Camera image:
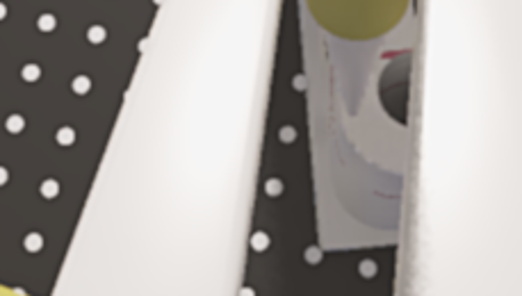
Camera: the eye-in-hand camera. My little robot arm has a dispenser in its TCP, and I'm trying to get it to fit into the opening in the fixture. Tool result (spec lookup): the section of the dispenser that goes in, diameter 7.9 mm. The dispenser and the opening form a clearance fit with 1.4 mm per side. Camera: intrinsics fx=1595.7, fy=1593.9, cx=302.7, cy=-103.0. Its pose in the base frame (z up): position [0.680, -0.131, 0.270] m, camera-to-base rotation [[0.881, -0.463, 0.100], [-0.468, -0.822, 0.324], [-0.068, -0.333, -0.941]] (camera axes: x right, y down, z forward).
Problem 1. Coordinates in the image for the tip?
(352, 110)
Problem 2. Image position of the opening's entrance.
(416, 89)
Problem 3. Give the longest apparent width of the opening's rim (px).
79
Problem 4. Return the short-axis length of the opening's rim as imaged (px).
76
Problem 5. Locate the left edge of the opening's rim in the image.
(377, 89)
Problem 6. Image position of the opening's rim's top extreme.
(415, 51)
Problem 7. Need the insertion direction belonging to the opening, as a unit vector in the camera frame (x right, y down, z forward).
[0.00, 0.34, 0.94]
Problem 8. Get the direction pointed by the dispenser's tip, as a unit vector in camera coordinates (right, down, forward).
[0.02, 0.35, 0.94]
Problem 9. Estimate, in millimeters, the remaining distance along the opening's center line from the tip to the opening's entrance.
Can't tell exactly when looking along the axis: roughly 8 to 31 mm. A side view would settle it.
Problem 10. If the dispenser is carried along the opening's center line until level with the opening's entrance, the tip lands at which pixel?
(346, 152)
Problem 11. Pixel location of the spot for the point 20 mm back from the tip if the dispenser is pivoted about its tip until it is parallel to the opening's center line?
(358, 70)
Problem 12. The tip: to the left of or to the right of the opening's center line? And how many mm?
10 mm left
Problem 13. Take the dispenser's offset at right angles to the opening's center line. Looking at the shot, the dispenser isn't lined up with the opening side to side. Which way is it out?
Left
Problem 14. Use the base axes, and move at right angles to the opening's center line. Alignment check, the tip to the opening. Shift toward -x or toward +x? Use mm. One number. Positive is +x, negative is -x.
13
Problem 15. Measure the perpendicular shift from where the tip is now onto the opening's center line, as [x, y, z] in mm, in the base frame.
[12.6, 3.1, -0.7]
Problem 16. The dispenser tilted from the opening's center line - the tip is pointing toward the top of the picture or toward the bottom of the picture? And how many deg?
1 degree down
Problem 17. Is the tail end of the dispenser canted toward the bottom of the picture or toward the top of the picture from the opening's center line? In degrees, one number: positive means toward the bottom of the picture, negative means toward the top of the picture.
-1
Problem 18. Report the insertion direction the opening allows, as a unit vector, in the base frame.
[-0.06, 0.03, -1.00]
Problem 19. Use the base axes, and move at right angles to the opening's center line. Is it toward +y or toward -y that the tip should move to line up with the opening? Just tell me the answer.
+y
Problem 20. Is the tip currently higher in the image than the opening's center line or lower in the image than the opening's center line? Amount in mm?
9 mm lower
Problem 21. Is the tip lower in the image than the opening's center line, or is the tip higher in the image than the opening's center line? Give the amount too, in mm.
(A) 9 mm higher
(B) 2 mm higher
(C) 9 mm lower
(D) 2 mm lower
C
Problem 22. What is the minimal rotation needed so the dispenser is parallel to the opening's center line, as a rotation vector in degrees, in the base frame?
[1, 1, 0]
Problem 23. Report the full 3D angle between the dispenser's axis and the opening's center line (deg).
2
